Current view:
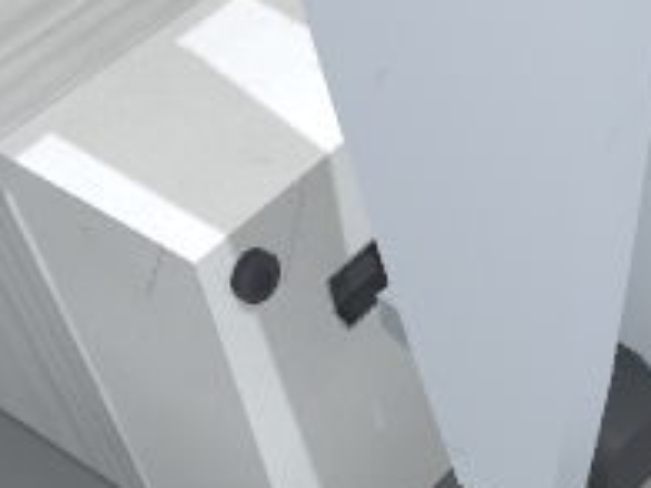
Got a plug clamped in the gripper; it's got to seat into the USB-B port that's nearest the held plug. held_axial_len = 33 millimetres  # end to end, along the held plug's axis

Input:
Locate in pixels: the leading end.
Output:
[405, 299]
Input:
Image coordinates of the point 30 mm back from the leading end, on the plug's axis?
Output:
[622, 441]
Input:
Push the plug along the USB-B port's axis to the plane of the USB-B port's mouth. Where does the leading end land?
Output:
[372, 281]
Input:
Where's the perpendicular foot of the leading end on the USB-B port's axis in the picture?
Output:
[395, 302]
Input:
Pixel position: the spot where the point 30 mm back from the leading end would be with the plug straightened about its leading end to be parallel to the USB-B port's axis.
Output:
[638, 425]
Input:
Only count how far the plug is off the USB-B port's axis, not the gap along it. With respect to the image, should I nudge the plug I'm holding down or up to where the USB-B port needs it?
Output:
down
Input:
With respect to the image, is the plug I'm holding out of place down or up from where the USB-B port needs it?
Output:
up
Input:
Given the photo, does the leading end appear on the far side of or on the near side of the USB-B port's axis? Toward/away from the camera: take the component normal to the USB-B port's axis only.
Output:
far side
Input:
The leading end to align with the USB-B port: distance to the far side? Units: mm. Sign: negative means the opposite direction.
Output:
-2
